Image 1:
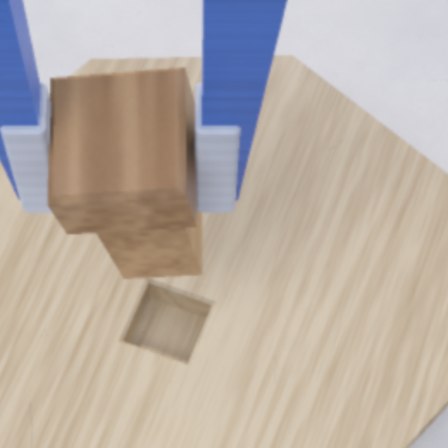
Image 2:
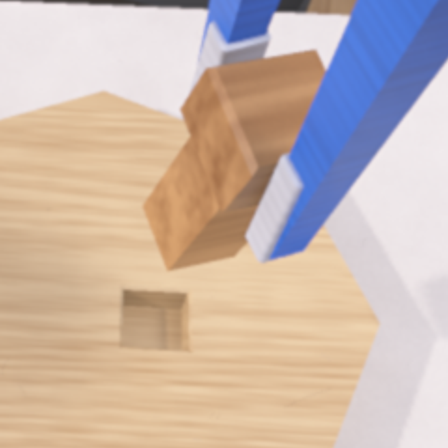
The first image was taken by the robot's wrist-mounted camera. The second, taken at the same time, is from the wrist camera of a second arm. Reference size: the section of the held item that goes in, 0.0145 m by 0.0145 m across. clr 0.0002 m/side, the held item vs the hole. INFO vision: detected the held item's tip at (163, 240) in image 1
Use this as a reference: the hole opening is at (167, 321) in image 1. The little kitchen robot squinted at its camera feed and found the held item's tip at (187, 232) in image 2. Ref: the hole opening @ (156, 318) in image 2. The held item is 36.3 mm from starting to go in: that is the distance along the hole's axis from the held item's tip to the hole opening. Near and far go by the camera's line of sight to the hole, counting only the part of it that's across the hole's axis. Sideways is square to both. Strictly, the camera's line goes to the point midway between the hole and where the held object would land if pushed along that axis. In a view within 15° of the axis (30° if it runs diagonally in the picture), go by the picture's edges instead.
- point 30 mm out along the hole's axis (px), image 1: (164, 256)
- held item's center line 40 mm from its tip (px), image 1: (120, 144)
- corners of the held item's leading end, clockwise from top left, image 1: (127, 207), (199, 203), (200, 273), (126, 277)
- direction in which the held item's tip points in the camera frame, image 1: [0.13, 0.23, 0.97]
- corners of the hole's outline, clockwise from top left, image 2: (123, 287), (188, 291), (190, 349), (123, 345)
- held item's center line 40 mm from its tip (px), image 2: (277, 121)
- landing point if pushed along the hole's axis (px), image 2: (156, 318)
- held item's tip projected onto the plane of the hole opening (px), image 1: (167, 321)

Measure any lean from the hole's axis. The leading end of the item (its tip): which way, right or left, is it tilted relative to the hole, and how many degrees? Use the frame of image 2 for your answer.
Left, 11°

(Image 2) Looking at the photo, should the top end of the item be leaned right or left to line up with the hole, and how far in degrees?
Left, 11°

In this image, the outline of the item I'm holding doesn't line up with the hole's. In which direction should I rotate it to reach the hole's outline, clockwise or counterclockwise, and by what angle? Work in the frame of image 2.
Clockwise, 21°.
